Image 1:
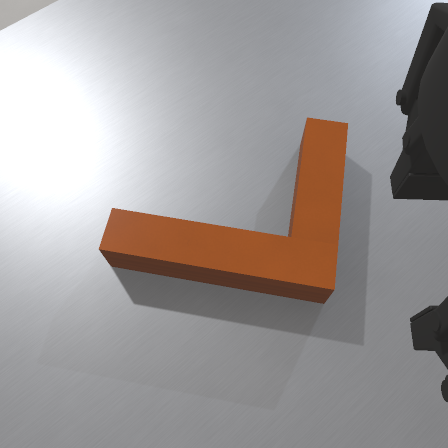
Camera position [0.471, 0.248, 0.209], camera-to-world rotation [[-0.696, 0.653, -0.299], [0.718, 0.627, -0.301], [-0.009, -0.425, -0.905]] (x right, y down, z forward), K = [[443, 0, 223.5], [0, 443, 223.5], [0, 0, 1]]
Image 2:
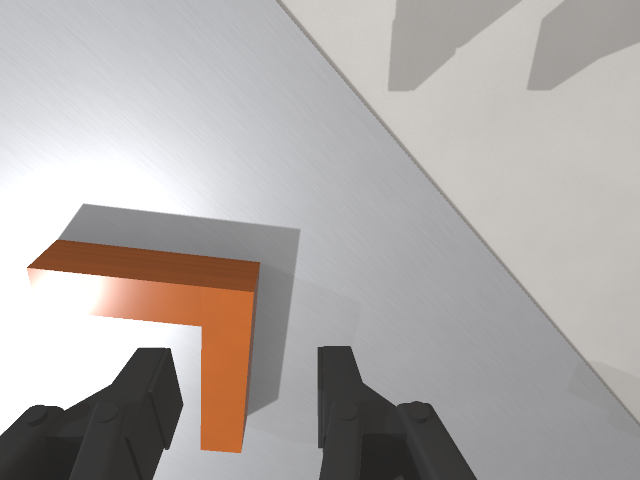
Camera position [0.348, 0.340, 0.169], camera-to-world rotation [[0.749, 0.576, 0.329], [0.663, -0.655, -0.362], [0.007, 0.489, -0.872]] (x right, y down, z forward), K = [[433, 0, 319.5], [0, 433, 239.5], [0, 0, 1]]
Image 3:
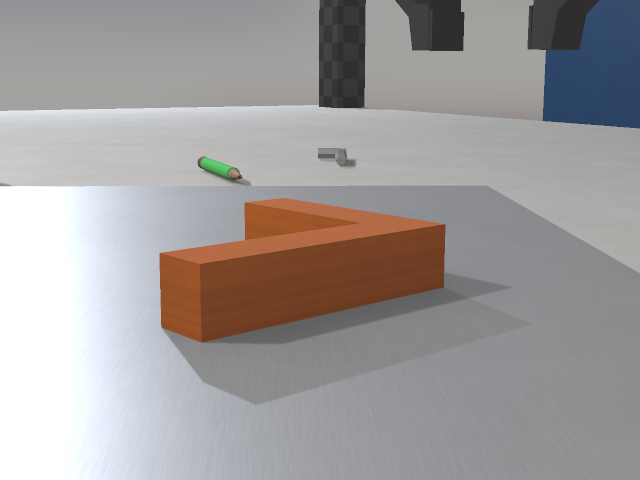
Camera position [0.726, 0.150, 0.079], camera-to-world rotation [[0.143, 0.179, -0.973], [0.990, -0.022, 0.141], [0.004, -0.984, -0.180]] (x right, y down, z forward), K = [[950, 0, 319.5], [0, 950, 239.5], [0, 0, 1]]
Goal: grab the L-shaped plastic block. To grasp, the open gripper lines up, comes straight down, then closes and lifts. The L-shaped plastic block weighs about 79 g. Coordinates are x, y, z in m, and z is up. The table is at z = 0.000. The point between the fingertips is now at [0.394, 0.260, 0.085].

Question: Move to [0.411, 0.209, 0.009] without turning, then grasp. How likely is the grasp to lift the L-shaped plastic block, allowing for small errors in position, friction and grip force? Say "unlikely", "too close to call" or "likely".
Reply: likely
